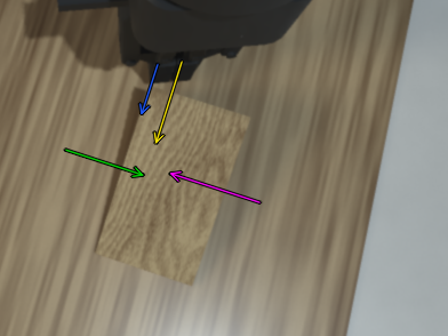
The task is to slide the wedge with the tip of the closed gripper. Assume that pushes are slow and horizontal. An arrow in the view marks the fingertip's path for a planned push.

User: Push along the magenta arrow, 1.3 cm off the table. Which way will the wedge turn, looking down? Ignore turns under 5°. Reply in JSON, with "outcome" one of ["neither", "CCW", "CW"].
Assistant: {"outcome": "CW"}
